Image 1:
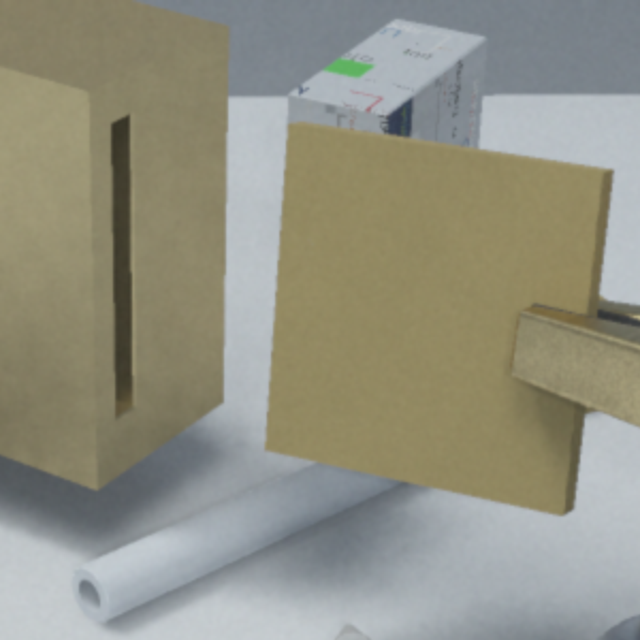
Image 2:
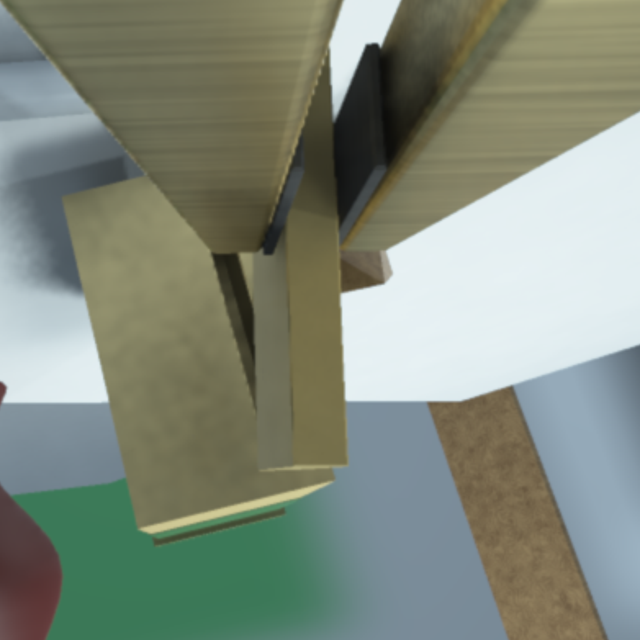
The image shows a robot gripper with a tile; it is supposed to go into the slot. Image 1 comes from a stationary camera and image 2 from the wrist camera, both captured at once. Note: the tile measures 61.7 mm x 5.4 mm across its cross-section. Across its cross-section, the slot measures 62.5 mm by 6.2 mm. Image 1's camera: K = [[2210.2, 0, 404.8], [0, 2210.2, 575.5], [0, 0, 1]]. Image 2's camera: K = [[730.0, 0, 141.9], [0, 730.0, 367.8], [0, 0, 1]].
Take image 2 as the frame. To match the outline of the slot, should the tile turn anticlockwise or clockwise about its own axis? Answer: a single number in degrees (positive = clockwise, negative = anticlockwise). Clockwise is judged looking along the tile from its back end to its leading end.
-14

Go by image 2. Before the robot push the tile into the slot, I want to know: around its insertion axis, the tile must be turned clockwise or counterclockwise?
Counterclockwise

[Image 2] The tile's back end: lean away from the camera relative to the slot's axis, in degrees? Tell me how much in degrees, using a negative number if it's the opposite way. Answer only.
-6

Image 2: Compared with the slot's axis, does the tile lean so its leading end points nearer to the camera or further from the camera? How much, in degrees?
Further, 6°

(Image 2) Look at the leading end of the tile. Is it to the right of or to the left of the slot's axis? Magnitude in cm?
Right, 0.33 cm

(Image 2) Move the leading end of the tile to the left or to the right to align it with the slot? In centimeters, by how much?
Left, 0.33 cm

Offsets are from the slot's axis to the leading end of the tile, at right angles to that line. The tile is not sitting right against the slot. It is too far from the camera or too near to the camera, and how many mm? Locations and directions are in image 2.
Too near to the camera, by 6.0 mm.

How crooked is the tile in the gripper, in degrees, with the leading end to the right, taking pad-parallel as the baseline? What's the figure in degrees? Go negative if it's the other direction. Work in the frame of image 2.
3

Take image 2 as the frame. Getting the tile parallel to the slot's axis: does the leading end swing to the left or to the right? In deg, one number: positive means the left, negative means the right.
0
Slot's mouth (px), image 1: x=123, y=271
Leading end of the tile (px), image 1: x=282, y=288
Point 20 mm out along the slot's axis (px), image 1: x=208, y=298
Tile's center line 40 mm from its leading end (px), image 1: x=475, y=325
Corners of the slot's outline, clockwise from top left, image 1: x=112, y=124, x=131, y=114, x=134, y=406, x=116, y=418
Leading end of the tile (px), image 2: x=268, y=303
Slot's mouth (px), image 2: x=245, y=326
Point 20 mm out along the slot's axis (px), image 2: x=252, y=299
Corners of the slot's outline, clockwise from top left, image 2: x=200, y=213, x=224, y=207, x=295, y=451, x=268, y=457
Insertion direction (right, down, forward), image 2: [0.07, 0.24, 0.97]
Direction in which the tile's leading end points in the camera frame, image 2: [0.10, 0.14, 0.98]
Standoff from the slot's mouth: 3.63 cm
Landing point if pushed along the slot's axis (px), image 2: x=252, y=353
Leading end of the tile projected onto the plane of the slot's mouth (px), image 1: x=124, y=239

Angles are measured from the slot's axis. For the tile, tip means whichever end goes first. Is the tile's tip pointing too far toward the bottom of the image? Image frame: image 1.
Yes

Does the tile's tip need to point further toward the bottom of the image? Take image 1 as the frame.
No
